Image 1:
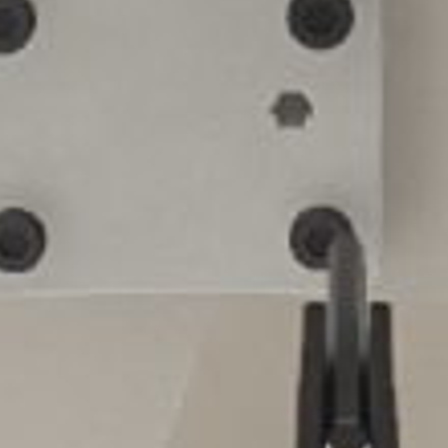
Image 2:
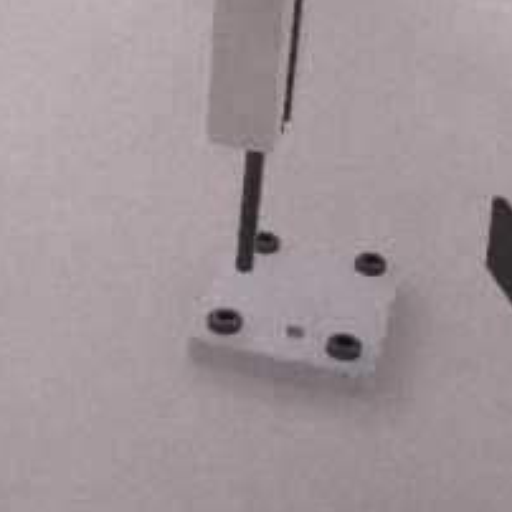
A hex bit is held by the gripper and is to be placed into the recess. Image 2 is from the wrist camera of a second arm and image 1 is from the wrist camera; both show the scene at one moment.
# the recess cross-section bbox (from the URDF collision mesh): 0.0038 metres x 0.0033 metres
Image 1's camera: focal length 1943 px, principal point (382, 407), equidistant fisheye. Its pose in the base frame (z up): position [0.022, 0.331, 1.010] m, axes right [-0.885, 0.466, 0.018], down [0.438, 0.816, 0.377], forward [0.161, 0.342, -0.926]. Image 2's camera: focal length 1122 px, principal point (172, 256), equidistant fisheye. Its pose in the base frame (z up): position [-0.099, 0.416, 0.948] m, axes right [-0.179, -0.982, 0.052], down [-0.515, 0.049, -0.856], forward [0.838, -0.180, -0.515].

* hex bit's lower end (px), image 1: (346, 248)
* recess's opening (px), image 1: (292, 110)
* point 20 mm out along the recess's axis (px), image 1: (286, 170)
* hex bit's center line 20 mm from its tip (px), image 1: (346, 331)
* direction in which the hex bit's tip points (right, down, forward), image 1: [-0.02, -0.38, 0.93]
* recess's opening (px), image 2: (295, 331)
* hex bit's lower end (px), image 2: (244, 269)
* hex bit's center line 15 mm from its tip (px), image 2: (252, 184)
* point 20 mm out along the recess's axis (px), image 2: (309, 226)
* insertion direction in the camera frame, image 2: [-0.05, 0.86, 0.52]
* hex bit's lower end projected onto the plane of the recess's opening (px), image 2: (237, 336)
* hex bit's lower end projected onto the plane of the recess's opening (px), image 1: (346, 205)
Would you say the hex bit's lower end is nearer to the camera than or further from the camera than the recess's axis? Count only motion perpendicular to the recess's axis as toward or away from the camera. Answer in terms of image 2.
nearer
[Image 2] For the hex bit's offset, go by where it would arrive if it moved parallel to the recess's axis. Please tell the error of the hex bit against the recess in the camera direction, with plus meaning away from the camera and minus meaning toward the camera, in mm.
-3.1 mm
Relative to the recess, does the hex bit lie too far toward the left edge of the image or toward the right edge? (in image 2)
It lies too far toward the left edge.
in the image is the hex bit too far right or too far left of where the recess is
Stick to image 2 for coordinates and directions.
too far left
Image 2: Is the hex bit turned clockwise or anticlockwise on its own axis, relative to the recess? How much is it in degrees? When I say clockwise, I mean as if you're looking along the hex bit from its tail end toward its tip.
Can't tell exactly from this view: somewhere between 14° clockwise and 14° anticlockwise. A closer look or another angle would help.
